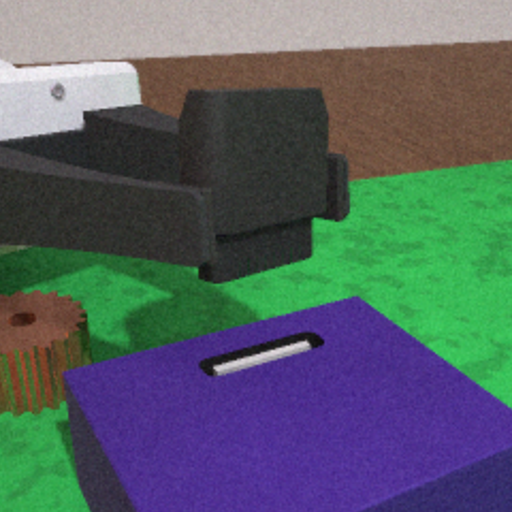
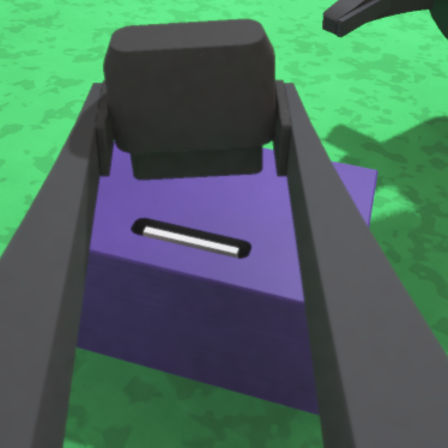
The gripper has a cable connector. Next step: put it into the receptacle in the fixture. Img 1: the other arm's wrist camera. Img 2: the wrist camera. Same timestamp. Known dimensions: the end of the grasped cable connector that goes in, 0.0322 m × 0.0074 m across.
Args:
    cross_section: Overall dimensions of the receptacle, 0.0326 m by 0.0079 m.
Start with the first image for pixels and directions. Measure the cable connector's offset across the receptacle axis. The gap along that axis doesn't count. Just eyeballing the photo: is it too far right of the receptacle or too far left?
It's too far left.
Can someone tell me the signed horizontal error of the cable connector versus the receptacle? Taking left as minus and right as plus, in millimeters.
-1.6 mm
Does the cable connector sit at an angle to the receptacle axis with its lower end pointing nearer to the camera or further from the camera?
nearer
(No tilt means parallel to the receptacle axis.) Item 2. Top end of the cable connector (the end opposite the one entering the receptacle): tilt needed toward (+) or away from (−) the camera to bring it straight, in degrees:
10°
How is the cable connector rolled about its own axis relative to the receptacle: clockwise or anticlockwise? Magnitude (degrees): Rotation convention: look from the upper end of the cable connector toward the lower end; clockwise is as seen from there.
anticlockwise, 17°
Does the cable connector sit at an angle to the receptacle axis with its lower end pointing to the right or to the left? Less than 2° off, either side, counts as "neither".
neither
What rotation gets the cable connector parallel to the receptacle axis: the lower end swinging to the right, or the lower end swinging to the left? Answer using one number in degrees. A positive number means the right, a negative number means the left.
-1
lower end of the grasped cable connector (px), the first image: (258, 267)
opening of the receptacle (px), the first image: (263, 352)
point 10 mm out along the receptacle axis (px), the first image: (264, 317)
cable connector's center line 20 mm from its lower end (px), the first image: (258, 178)
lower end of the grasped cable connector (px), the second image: (197, 168)
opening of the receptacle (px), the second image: (190, 237)
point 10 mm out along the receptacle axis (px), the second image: (192, 206)
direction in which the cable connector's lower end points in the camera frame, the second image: [0.07, 0.81, 0.59]
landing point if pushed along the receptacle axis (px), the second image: (193, 241)
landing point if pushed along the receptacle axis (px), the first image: (256, 351)
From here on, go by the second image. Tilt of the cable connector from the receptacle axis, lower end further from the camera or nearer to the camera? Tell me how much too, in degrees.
further, 8°
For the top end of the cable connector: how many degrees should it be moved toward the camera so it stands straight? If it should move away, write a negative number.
-8°
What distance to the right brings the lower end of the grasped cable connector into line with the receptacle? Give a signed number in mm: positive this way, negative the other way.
-0.8
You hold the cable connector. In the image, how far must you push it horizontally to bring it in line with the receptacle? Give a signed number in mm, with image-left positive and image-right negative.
+0.8 mm
